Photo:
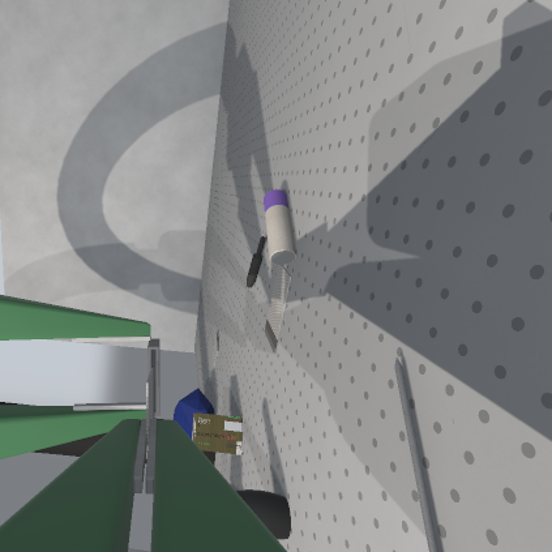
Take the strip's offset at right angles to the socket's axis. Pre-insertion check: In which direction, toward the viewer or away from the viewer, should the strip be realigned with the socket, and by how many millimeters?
Toward the viewer, 5.4 mm

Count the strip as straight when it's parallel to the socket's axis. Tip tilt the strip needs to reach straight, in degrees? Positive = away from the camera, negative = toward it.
-6°
